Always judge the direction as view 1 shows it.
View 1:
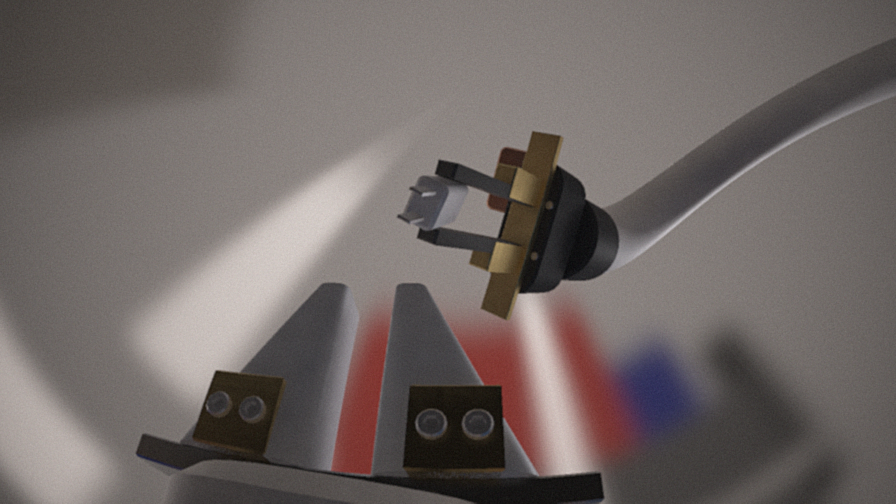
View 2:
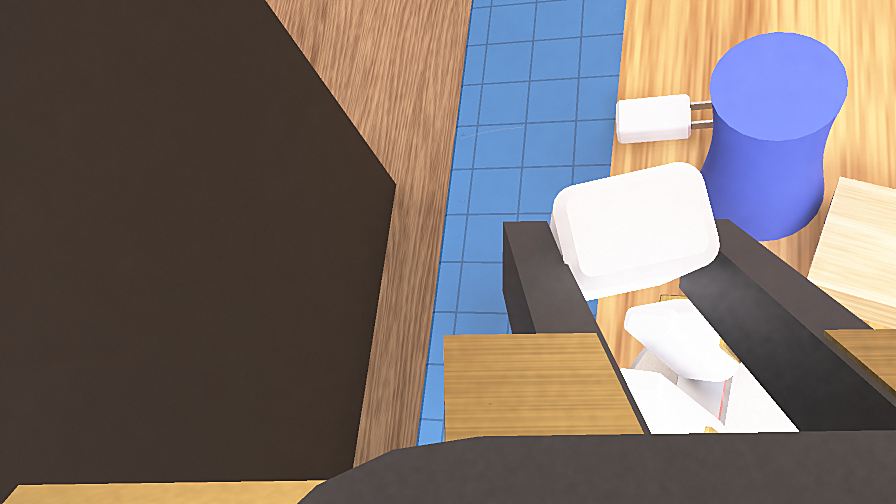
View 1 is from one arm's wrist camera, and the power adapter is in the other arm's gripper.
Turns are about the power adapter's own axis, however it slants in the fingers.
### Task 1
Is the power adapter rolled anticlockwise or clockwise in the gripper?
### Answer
Clockwise

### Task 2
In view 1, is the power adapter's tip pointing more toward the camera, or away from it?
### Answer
Toward
